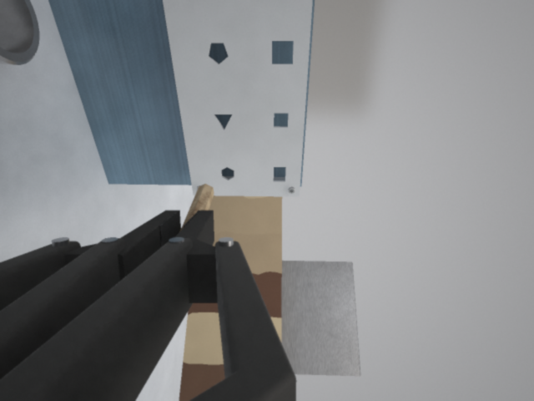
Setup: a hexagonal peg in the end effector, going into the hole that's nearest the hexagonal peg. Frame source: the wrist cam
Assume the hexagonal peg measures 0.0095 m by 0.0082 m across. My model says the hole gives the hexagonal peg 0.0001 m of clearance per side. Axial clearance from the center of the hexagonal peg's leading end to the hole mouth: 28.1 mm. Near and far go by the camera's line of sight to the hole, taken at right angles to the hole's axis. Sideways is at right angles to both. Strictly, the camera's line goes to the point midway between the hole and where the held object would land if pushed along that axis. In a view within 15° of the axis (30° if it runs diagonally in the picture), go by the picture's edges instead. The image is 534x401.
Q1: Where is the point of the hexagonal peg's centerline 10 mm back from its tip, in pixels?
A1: [202, 201]

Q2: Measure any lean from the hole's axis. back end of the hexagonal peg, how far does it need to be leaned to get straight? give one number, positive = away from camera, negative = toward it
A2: -10°

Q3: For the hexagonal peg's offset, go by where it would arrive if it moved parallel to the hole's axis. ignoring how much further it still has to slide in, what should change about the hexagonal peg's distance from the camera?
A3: make it farther

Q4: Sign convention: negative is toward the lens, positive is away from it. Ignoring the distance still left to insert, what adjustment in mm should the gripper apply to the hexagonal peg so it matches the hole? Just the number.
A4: 1.3

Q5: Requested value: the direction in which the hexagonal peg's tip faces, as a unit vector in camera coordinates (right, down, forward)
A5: [0.09, -0.66, 0.74]

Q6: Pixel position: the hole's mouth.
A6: [227, 173]

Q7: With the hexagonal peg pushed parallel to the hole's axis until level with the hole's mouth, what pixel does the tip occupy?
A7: [215, 167]

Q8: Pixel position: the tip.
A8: [206, 189]

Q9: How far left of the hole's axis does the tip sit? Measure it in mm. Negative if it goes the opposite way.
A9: 8.8

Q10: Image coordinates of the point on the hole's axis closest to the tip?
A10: [220, 196]
